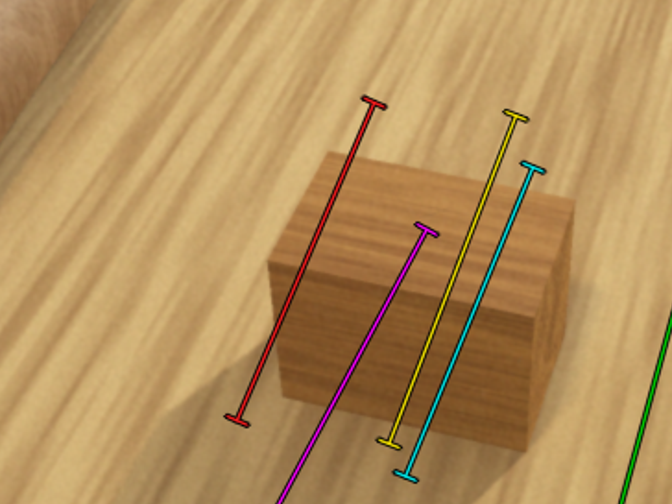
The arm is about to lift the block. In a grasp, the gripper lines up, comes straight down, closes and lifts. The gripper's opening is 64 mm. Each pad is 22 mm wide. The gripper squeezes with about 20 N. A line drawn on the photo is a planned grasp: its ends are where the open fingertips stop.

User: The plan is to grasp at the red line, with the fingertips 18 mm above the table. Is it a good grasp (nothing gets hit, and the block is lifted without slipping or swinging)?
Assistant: Yes.
